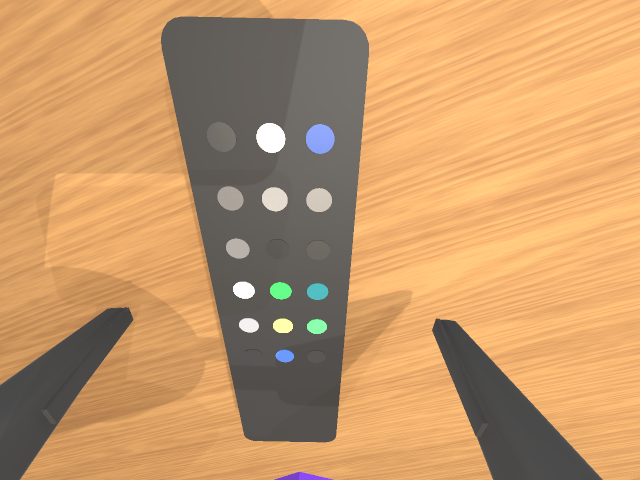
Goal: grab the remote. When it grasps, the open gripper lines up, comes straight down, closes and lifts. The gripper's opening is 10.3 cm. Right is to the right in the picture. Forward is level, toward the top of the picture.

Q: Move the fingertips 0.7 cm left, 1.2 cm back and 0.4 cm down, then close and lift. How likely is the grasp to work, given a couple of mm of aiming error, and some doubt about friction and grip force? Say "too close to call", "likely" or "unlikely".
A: likely
